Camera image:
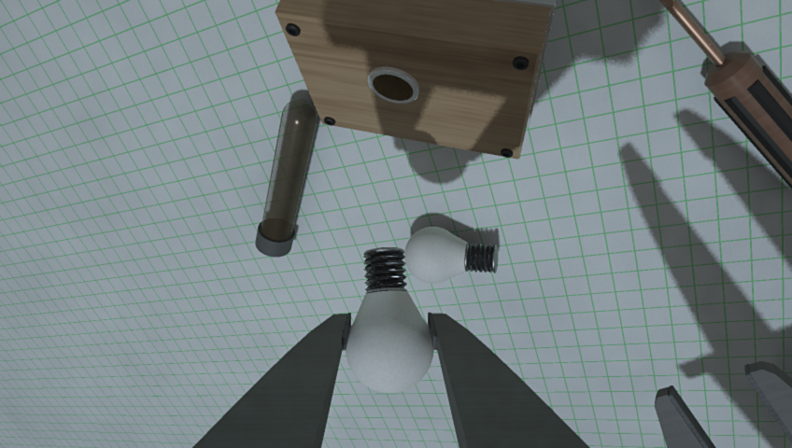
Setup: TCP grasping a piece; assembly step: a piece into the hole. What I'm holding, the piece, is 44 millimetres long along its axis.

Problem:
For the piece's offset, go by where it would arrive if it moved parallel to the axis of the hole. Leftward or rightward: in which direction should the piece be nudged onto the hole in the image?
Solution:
Leftward
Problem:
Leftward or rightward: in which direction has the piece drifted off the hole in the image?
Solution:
Rightward
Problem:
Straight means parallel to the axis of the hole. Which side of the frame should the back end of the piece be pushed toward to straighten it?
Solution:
Left
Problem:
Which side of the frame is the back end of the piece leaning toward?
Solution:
Right
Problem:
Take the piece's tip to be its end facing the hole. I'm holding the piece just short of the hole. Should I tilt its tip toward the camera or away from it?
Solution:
Away from the camera.
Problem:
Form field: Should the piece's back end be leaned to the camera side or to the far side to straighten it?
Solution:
The back end should be leaned 3° to the camera side.
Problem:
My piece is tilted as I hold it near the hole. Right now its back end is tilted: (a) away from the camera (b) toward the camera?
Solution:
a
